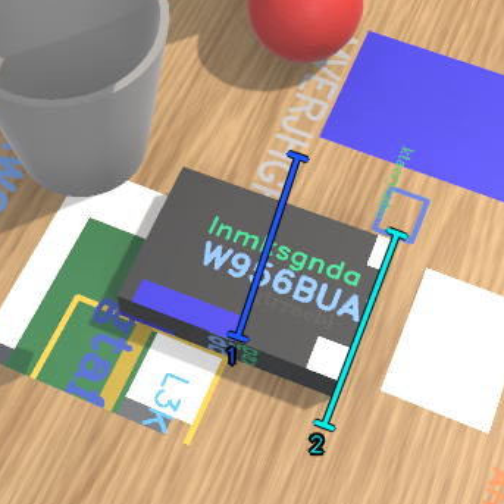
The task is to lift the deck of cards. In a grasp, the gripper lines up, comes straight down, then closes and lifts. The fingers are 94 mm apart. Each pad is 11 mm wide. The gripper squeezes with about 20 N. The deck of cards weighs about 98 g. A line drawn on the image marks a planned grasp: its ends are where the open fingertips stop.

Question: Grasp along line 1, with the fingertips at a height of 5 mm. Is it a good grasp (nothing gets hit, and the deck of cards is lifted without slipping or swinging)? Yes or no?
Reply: No
